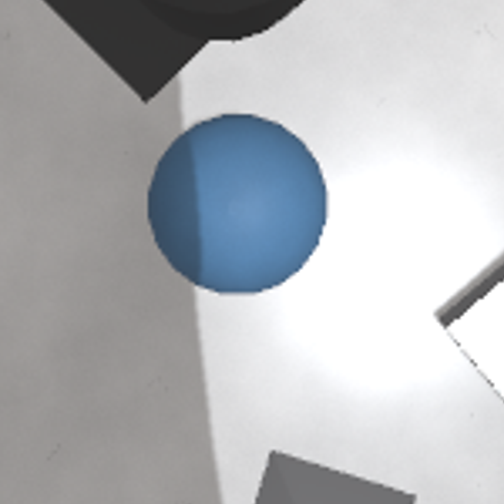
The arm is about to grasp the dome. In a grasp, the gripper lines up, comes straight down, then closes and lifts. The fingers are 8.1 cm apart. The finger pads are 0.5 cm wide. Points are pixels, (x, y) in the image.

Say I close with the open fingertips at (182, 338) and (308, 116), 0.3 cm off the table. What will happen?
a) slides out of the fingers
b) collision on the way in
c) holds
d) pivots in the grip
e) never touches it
c
